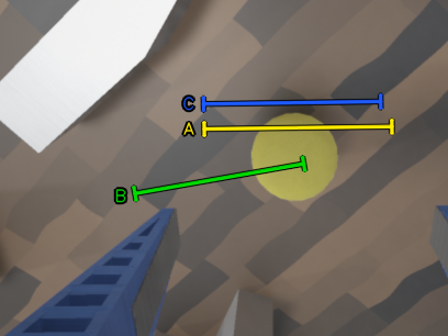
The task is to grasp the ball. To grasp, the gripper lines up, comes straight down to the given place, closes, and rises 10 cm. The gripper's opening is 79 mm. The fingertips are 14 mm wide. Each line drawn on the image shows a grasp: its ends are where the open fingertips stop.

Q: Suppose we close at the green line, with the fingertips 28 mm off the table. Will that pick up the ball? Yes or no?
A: No
